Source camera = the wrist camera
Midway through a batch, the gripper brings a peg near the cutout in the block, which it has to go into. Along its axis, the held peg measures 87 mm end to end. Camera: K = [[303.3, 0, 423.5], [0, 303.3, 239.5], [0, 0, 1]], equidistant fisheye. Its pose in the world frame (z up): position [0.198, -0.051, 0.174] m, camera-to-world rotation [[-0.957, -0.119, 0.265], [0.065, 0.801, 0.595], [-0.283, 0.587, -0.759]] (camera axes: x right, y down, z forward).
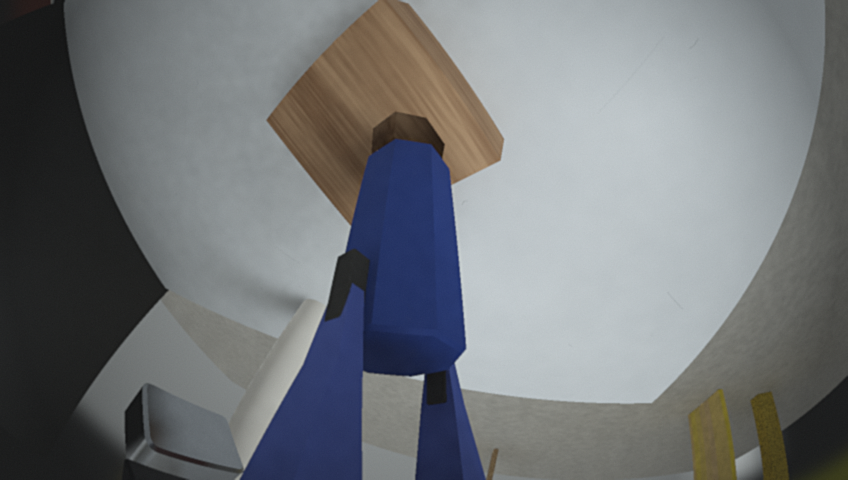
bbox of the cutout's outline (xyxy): [371, 112, 444, 184]
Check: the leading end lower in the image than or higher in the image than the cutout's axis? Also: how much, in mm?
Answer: 5.6 mm lower
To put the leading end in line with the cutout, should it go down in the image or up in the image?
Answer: up
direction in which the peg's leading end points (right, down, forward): [0.00, -0.74, 0.68]
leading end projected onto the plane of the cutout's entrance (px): (417, 160)
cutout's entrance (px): (406, 149)
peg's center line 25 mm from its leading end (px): (404, 209)
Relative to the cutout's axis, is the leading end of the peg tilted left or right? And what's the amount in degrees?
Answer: 16° left
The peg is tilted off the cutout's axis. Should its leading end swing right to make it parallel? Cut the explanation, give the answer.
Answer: yes
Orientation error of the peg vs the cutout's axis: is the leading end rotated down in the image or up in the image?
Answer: up
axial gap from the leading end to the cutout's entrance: 16.9 mm
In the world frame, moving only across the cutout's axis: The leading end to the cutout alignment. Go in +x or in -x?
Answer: +x
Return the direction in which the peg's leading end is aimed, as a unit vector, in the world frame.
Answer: [0.27, -0.19, -0.95]
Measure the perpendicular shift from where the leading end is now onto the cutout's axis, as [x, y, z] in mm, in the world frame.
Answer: [5.8, -6.0, 0.0]
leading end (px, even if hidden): (406, 174)
